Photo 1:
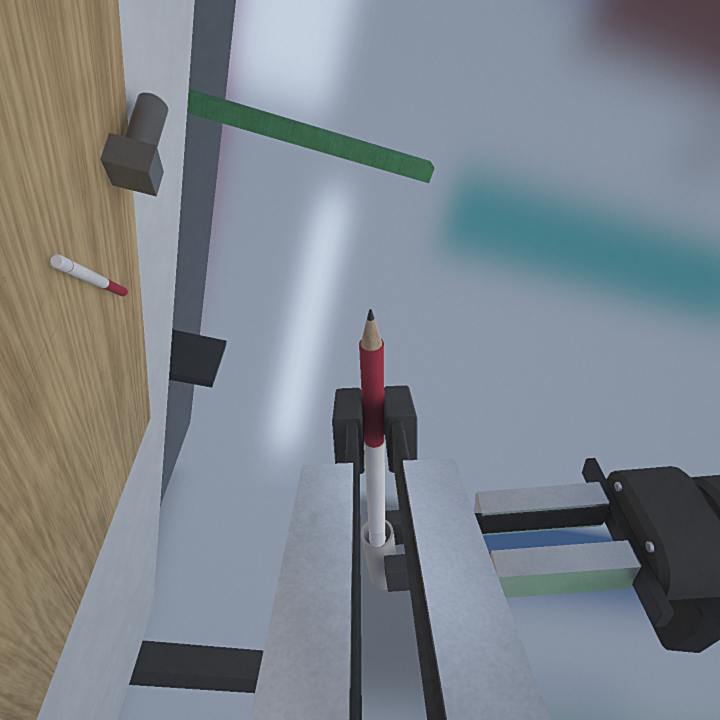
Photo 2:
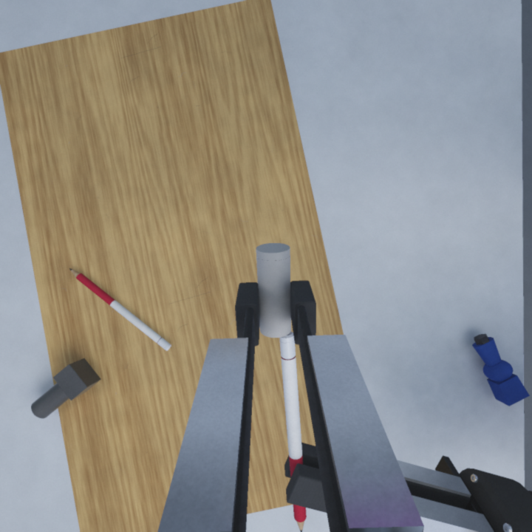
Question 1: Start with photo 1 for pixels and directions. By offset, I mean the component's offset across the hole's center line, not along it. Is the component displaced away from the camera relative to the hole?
No
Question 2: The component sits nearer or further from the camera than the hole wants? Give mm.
Nearer, 5.8 mm.
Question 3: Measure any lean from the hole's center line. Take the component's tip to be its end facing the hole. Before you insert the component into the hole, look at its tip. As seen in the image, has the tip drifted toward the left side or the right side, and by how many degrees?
The left side, 4 degrees
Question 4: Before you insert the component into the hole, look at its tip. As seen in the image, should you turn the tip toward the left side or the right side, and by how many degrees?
The right side, 4 degrees
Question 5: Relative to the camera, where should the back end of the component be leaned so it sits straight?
Away from the camera
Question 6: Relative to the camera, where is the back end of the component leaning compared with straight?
Toward the camera
